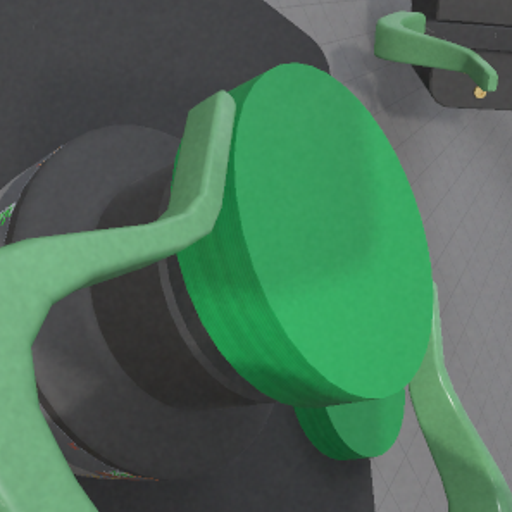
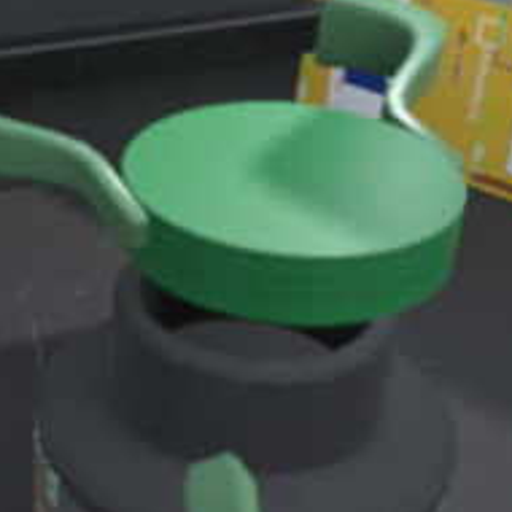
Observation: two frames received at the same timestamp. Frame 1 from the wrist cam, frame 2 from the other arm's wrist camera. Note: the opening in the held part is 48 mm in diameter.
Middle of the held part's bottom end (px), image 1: (292, 244)
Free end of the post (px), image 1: (262, 268)
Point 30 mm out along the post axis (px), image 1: (415, 219)
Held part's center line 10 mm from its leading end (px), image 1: (344, 227)
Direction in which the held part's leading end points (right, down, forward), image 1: [-0.82, 0.30, 0.49]
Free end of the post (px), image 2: (254, 294)
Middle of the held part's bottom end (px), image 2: (282, 235)
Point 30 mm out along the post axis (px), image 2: (273, 126)
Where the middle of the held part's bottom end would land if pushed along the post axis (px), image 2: (276, 288)
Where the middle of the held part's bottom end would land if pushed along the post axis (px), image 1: (246, 259)

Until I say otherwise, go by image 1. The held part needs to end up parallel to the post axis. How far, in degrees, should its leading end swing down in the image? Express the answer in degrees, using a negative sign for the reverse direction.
0

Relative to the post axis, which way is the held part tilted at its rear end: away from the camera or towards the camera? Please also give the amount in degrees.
0°

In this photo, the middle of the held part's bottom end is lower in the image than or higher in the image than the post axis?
Higher

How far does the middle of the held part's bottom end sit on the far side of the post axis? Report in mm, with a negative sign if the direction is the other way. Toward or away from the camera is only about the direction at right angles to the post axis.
-3.5

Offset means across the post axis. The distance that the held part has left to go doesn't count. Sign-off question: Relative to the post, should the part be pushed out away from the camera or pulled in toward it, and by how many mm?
Out away from the camera, 3.5 mm
